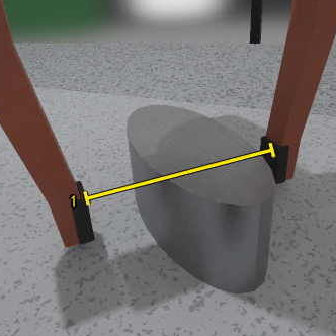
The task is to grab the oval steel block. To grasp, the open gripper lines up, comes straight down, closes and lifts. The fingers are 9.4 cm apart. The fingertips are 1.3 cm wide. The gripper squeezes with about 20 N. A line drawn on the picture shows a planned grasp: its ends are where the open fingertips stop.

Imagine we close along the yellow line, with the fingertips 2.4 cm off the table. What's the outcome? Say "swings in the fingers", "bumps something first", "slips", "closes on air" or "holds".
holds
